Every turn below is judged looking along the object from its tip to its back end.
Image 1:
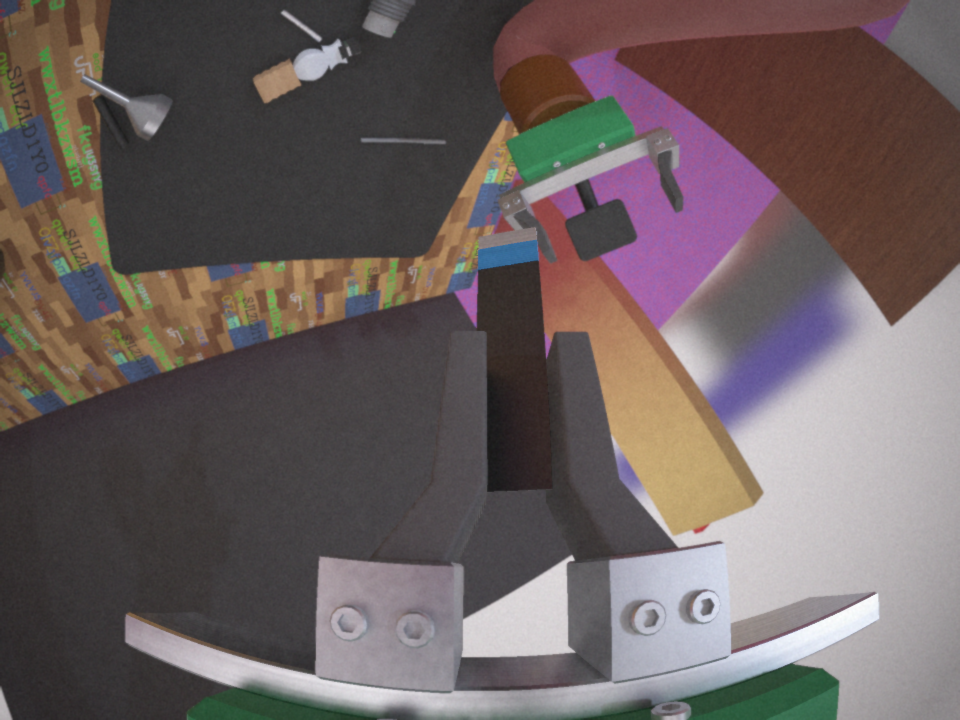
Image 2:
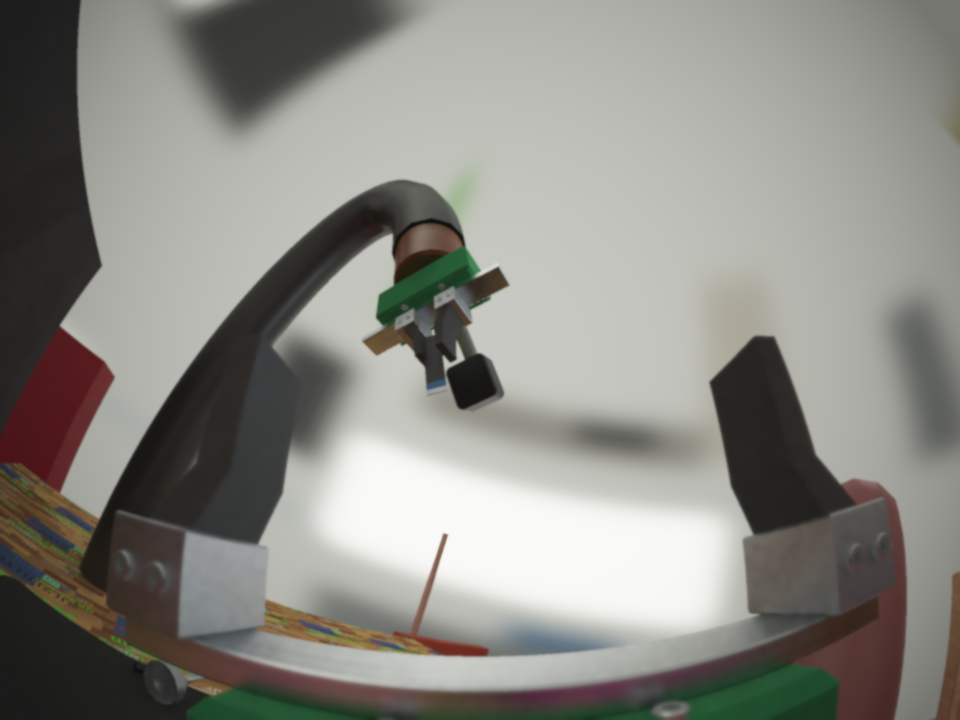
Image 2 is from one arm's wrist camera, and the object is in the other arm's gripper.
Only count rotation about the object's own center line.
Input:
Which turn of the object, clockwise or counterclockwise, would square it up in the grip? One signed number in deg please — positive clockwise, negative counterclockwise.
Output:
-16.1
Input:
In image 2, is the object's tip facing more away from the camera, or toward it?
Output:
Toward
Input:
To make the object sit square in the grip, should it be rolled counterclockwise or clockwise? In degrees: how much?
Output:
Counterclockwise, 16.1°
